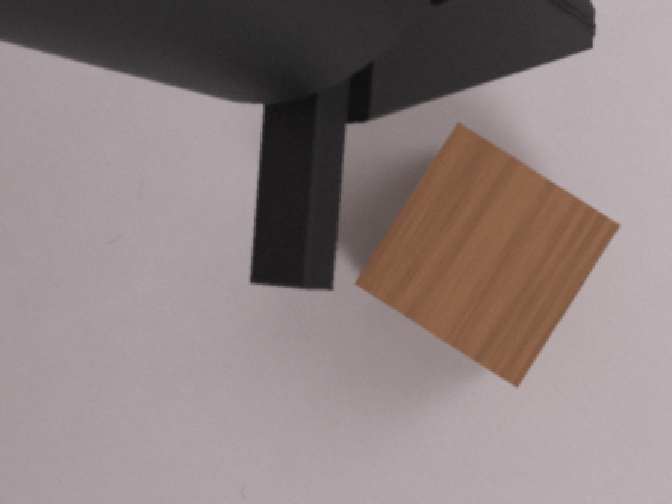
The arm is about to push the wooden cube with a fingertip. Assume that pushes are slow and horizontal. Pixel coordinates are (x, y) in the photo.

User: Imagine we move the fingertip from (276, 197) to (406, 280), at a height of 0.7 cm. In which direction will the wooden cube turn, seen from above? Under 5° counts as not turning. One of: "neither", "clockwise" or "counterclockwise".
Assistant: counterclockwise
